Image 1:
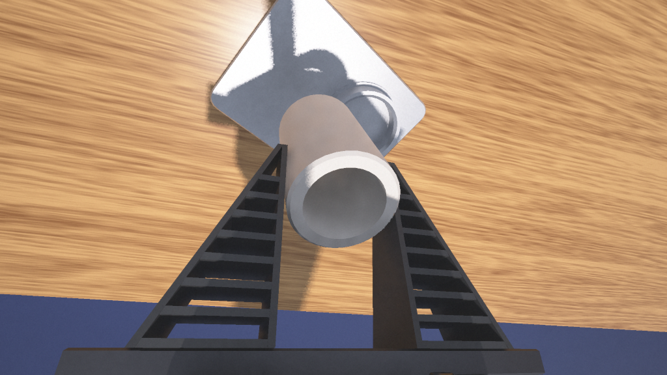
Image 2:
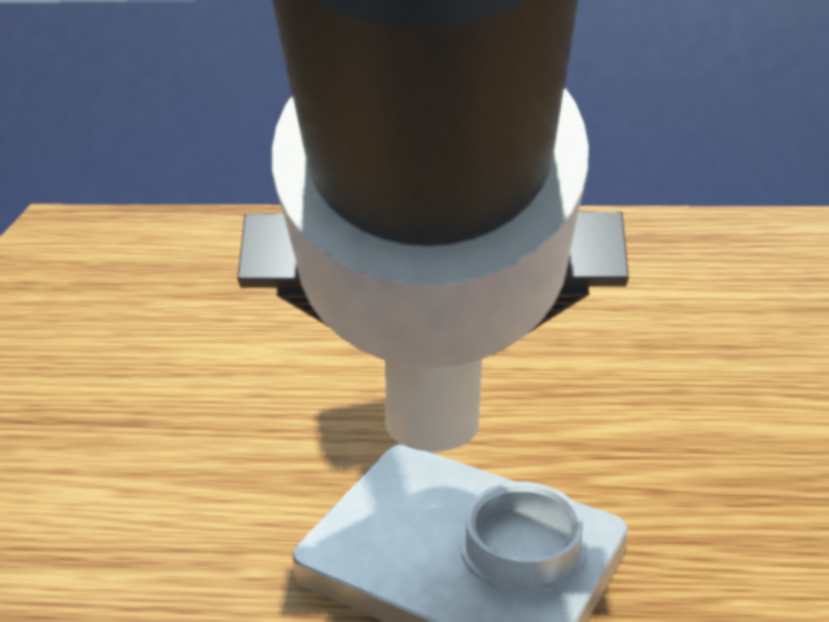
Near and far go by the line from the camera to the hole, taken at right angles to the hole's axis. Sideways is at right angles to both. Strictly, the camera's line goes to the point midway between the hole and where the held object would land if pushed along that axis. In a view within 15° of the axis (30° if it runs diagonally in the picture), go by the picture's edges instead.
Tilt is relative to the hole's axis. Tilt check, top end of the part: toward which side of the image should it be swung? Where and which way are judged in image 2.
Left

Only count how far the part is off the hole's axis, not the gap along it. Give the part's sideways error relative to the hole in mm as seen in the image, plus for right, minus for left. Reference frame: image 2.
-33 mm

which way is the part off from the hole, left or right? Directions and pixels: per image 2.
left

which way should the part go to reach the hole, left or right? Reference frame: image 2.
right

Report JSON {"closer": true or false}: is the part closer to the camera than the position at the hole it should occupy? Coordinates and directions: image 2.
{"closer": false}

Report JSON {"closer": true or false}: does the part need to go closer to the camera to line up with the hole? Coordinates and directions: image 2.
{"closer": true}

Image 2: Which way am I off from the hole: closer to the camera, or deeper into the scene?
Deeper into the scene.
